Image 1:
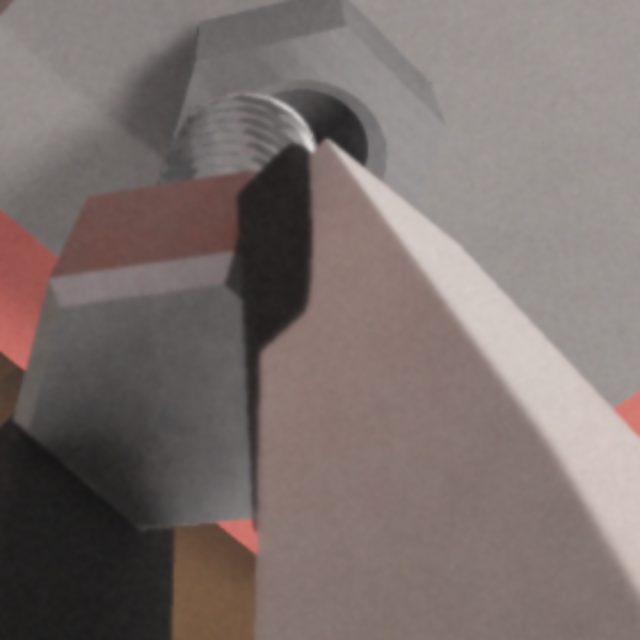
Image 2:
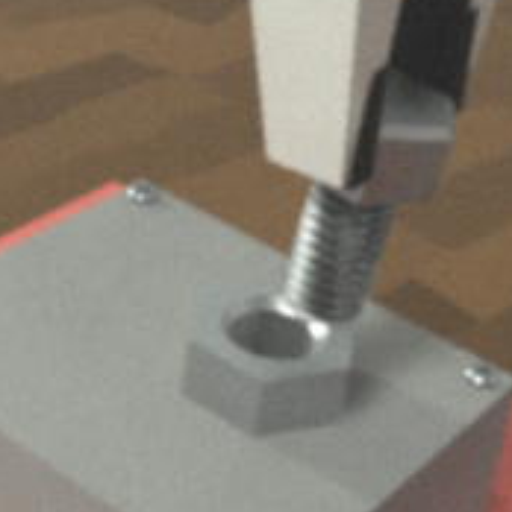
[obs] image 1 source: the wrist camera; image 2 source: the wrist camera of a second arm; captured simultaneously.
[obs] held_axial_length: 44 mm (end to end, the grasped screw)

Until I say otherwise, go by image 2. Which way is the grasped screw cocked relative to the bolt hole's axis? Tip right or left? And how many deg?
Left, 6°

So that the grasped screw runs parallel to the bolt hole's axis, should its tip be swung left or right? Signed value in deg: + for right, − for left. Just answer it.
6

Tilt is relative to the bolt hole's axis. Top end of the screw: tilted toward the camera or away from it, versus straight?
Away

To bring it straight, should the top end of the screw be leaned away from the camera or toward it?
Lean it 2 degrees toward the camera.

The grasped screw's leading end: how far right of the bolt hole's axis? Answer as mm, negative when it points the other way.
7

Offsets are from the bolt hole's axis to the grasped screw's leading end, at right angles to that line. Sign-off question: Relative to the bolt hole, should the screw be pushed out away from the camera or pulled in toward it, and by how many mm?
Out away from the camera, 4 mm

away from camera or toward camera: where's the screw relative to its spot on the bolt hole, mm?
toward camera, 4 mm
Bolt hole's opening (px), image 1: (299, 159)
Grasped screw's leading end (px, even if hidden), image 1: (246, 154)
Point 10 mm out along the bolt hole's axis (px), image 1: (303, 200)
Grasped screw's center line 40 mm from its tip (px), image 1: (187, 383)
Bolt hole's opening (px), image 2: (274, 326)
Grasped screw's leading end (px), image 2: (319, 303)
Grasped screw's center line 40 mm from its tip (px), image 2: (380, 113)
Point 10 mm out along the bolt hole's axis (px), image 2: (281, 282)
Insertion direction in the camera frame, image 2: [-0.13, 0.88, 0.46]
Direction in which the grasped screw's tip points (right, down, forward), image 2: [-0.25, 0.87, 0.43]
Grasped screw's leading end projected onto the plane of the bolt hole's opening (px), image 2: (312, 344)
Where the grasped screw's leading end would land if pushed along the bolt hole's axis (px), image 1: (246, 117)
